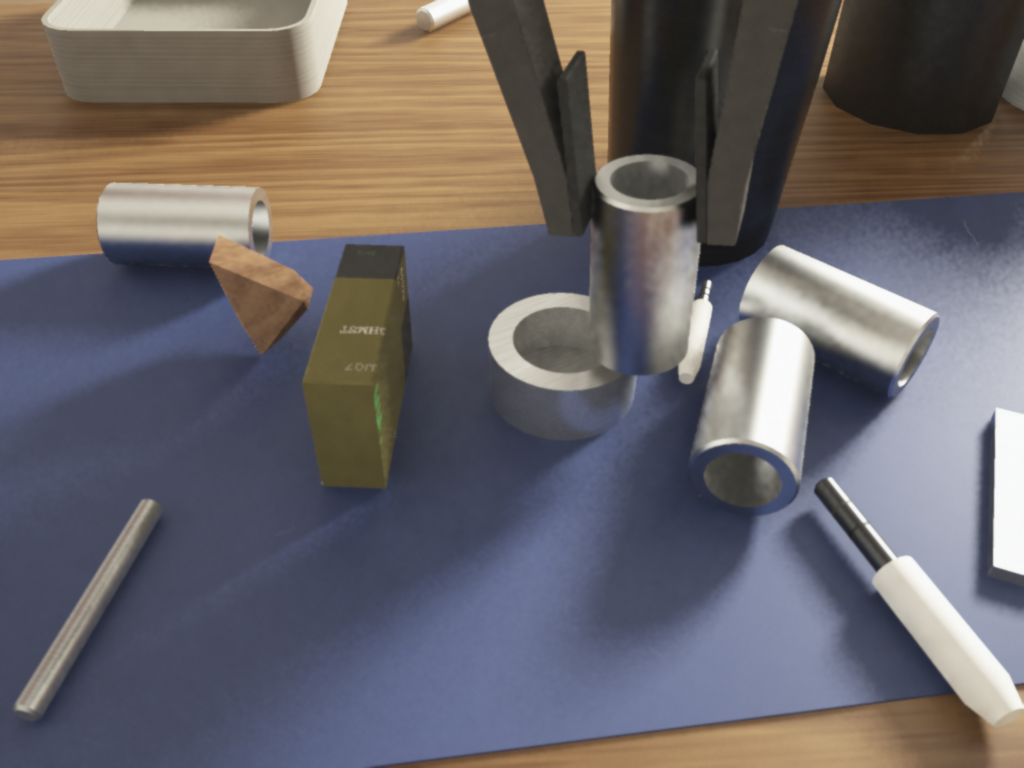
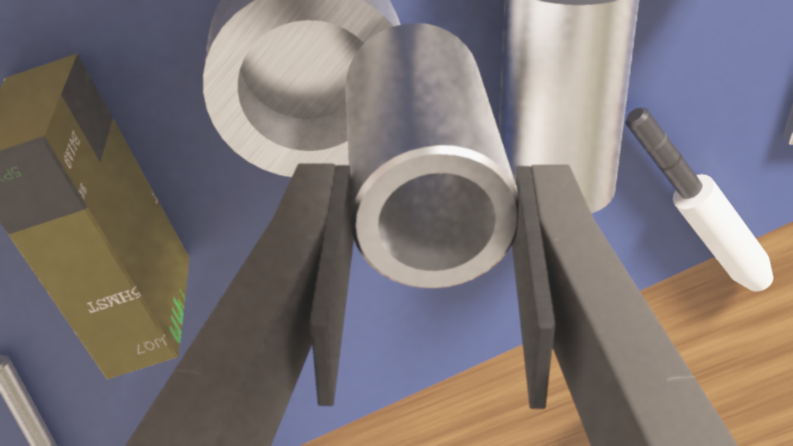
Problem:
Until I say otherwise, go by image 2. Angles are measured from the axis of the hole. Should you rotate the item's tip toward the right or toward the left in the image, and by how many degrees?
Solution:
Toward the left, 2.9°

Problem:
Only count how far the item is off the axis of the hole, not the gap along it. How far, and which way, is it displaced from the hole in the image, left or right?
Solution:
21 mm right

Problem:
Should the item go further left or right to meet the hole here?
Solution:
left

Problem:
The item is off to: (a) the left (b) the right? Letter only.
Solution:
b
